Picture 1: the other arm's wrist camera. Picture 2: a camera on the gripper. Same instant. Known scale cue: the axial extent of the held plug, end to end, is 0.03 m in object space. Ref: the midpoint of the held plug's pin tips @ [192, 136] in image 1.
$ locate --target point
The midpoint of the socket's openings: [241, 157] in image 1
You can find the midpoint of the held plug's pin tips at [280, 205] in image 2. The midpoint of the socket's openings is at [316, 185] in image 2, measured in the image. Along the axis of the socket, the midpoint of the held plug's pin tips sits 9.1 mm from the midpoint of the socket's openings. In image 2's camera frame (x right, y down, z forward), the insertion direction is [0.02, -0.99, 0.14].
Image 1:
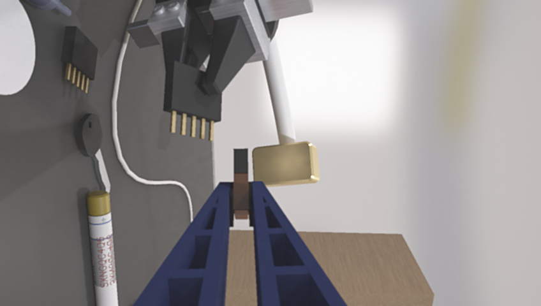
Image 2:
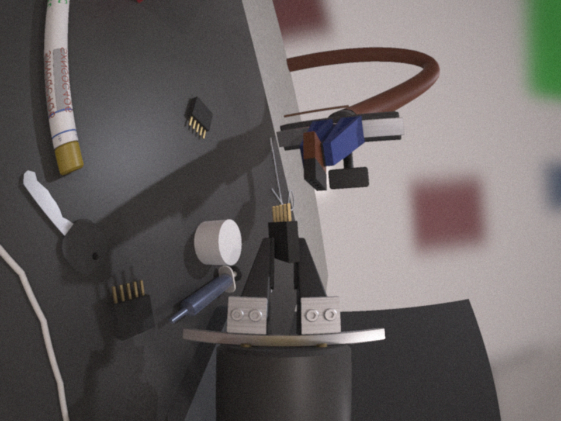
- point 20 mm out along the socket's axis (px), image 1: [240, 114]
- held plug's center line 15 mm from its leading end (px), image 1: [194, 103]
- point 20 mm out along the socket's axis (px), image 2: [316, 224]
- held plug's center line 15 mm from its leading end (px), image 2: [282, 232]
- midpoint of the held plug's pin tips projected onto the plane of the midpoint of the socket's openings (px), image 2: [280, 188]
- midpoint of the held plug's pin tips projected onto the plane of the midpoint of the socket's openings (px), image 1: [191, 157]
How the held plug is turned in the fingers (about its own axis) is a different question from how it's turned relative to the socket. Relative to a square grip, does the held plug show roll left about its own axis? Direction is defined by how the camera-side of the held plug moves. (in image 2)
no
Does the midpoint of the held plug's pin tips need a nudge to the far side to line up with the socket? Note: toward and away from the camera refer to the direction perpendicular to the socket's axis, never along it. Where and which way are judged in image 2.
no
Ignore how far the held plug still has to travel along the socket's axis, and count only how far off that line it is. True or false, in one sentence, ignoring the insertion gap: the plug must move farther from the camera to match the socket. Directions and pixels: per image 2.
False, it must not move farther from the camera.
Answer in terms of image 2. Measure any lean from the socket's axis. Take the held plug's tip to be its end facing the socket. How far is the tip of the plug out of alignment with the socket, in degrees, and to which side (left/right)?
4 degrees, left
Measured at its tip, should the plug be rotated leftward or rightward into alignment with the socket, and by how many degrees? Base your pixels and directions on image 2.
Rightward, 4°
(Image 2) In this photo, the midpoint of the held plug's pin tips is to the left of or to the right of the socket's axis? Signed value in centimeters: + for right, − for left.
-1.92
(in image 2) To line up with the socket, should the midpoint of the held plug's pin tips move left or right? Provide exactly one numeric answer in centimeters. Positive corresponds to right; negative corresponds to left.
1.92
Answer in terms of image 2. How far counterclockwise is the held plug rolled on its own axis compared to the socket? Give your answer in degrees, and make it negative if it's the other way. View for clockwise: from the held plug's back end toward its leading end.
-45
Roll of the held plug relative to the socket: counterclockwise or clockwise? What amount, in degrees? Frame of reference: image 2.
clockwise, 45°
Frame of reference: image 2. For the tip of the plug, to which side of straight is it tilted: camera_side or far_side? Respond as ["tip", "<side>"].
["tip", "camera_side"]
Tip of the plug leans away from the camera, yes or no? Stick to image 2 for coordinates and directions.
No
